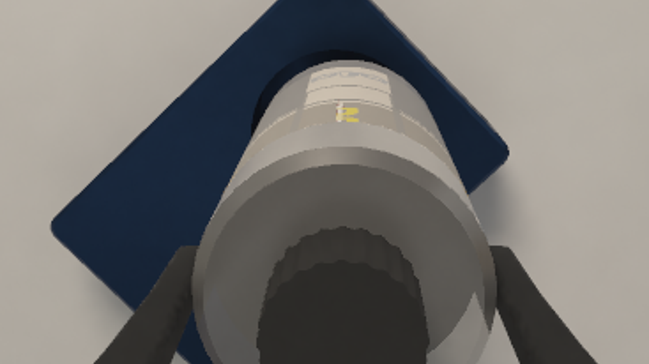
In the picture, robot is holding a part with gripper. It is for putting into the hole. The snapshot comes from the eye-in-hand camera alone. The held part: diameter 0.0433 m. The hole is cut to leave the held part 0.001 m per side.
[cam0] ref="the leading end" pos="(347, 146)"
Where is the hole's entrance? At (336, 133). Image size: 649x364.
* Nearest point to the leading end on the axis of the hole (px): (335, 152)
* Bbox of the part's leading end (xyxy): [267, 67, 428, 223]
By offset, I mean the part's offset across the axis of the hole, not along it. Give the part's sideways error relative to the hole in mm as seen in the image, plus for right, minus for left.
+3.0 mm
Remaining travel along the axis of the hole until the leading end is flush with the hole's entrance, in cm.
Unclear when looking along the axis: about 0.90 to 3.20 cm. A side view would settle it.
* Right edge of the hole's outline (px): (421, 134)
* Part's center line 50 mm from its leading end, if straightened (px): (349, 215)
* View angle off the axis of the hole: 14 deg
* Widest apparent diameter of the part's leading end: 162 px
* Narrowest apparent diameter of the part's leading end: 156 px
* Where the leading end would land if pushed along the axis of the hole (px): (347, 128)
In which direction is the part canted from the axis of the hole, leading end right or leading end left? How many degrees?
Right, 1 deg
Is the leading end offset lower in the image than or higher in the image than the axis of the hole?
Higher
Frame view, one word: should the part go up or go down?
down
